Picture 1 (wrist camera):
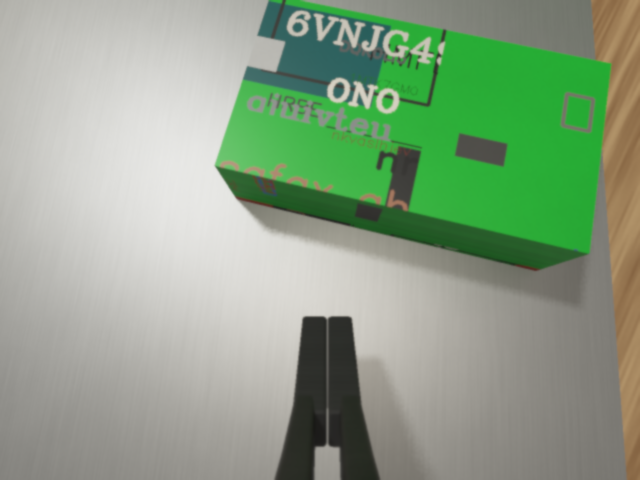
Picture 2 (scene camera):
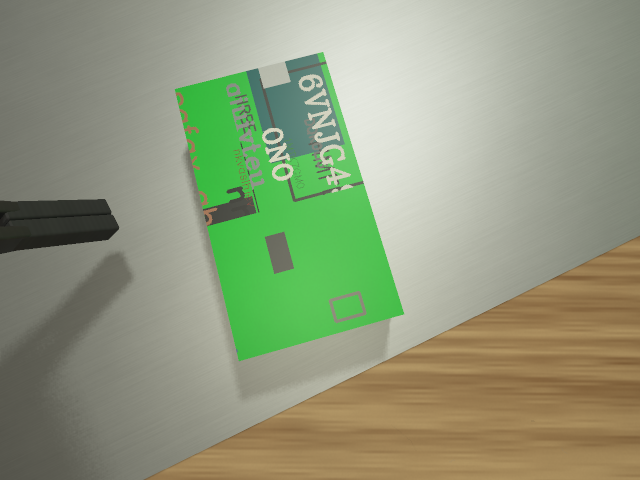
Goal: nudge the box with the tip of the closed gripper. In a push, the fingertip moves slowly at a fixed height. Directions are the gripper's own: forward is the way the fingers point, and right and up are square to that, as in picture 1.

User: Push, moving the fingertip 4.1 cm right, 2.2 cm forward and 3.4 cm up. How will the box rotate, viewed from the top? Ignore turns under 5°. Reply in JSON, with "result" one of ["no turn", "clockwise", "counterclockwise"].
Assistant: {"result": "counterclockwise"}
